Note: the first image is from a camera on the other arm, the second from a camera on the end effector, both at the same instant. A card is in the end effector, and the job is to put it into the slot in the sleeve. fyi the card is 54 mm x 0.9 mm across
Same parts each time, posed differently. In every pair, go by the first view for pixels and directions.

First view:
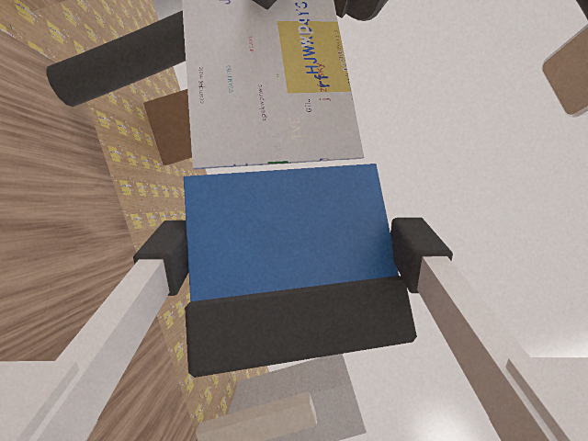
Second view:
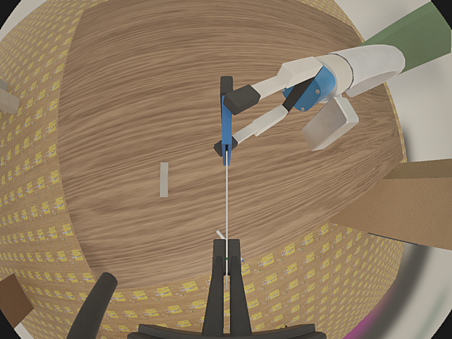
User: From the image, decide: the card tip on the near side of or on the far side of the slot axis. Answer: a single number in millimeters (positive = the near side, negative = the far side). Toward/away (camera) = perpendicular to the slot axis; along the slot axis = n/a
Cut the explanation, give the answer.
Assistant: 0.0
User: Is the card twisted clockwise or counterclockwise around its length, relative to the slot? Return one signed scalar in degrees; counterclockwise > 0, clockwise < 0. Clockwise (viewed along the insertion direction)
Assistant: 0

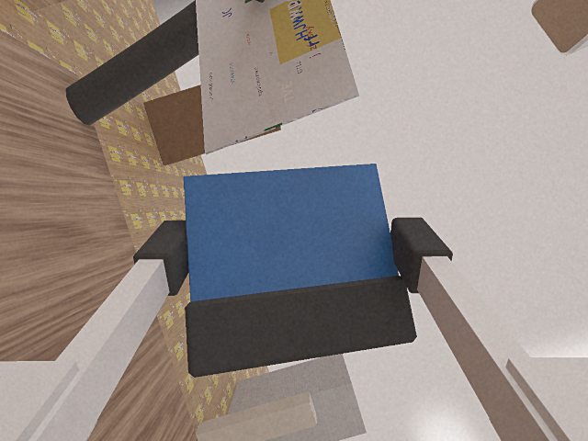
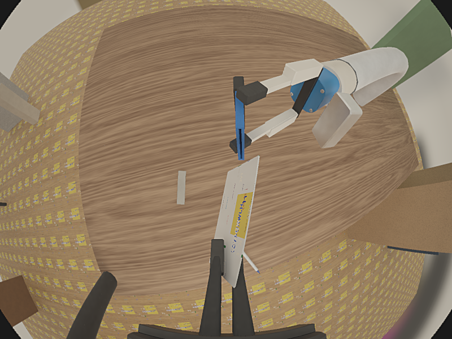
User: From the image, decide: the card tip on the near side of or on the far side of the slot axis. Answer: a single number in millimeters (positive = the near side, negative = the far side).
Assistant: 0.0
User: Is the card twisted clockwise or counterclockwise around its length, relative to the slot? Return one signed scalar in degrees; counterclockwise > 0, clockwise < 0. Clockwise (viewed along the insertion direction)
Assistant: -28

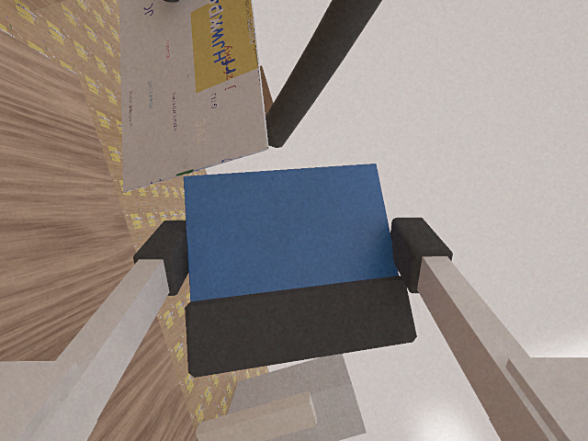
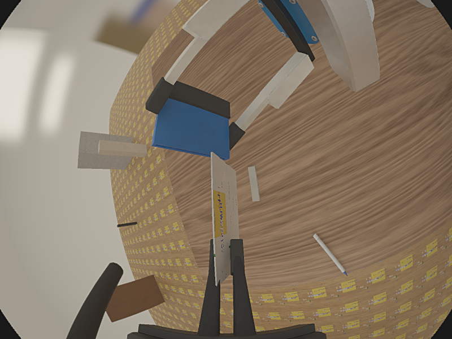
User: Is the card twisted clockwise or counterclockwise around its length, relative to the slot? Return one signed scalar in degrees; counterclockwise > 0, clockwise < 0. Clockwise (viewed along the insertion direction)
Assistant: -32

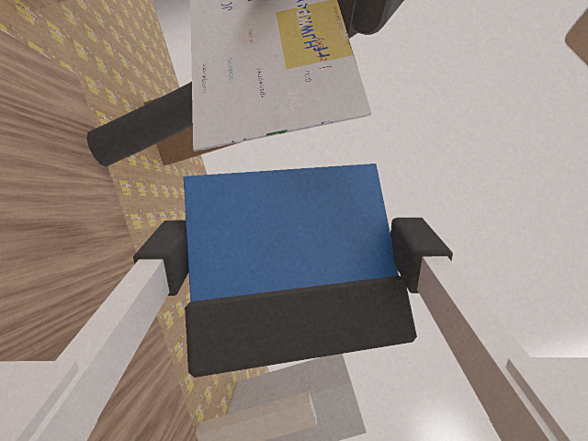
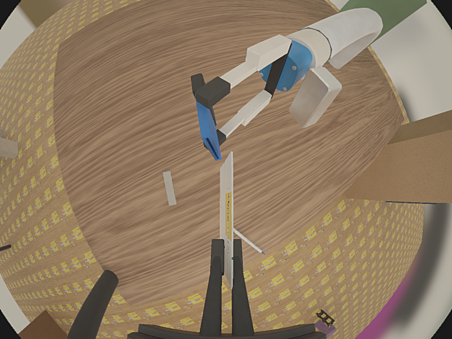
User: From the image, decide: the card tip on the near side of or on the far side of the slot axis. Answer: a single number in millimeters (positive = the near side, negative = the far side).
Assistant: 7.0
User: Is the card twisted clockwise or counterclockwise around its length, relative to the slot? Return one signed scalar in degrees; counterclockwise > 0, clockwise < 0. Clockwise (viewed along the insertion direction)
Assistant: -14
